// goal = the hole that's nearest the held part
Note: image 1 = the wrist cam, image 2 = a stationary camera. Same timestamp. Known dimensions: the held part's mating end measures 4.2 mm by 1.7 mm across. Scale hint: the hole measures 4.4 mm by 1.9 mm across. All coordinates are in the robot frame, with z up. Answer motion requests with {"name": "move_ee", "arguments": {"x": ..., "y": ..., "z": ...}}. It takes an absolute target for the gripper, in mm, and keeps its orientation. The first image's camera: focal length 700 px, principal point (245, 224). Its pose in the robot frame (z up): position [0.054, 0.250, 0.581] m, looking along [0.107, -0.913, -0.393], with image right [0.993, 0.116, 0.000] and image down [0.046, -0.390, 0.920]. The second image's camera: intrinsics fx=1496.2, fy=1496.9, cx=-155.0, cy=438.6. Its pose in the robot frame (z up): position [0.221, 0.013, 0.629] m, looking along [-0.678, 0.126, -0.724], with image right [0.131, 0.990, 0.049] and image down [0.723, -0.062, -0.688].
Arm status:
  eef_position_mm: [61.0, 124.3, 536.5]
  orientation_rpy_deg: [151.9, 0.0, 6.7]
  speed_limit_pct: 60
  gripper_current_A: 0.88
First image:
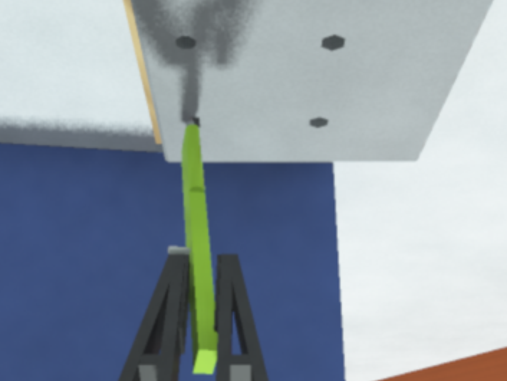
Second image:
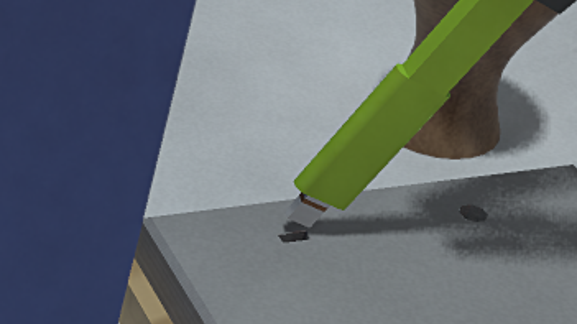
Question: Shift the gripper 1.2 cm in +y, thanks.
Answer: {"name": "move_ee", "arguments": {"x": 61.0, "y": 136.3, "z": 536.5}}
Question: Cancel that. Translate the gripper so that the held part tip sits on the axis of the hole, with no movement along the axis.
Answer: {"name": "move_ee", "arguments": {"x": 62.5, "y": 123.9, "z": 536.5}}
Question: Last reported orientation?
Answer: [151.9, 0.0, 6.7]
